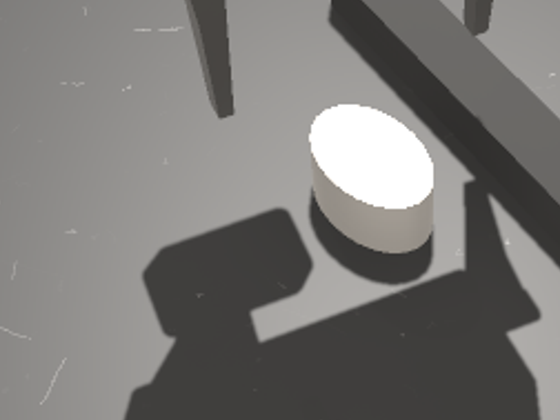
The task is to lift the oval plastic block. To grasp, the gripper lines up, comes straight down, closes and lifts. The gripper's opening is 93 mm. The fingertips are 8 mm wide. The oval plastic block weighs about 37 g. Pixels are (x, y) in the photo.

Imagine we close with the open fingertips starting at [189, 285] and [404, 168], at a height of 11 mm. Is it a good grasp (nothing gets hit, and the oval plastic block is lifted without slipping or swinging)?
No.
